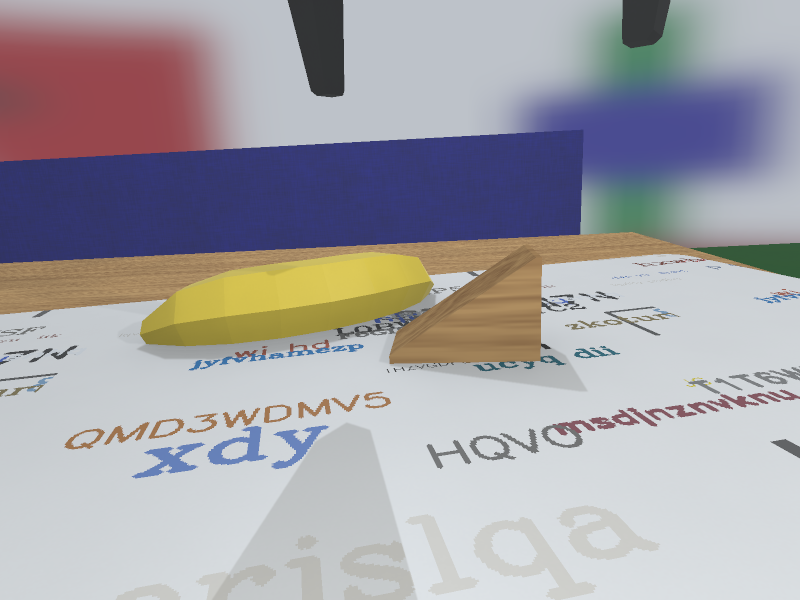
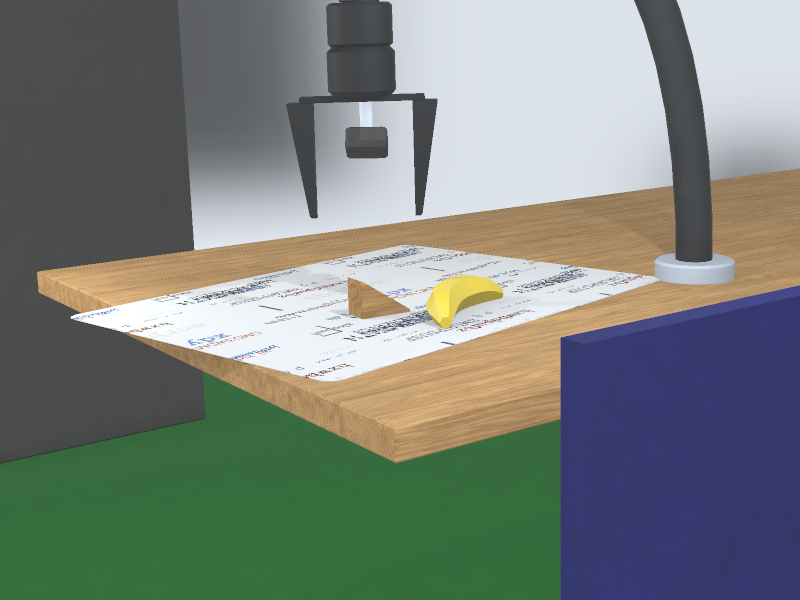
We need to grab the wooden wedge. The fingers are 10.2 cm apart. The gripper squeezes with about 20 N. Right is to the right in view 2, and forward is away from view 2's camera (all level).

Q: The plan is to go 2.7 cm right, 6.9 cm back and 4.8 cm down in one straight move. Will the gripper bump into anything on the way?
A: No.
